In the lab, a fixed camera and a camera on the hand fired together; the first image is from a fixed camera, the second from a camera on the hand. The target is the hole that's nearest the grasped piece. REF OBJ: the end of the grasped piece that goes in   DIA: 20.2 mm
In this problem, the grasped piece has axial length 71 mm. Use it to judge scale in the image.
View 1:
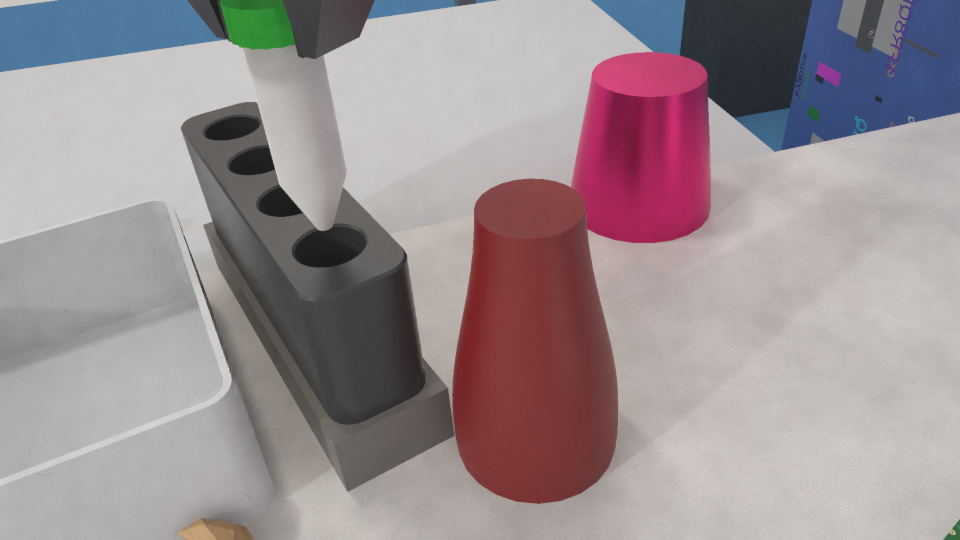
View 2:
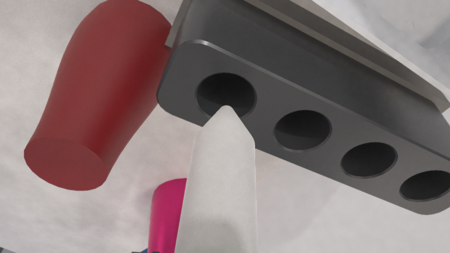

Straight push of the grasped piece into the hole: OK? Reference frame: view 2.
Yes. It's lined up and straight, so push it straight in.
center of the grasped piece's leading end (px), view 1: (324, 226)
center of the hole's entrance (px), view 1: (329, 244)
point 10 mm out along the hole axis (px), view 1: (323, 218)
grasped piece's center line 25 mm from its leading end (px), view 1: (308, 155)
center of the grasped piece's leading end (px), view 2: (226, 110)
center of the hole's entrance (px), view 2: (225, 99)
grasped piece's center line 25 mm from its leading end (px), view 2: (222, 161)
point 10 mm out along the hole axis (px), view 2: (224, 115)
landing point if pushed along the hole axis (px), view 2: (227, 99)
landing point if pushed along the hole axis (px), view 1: (328, 243)
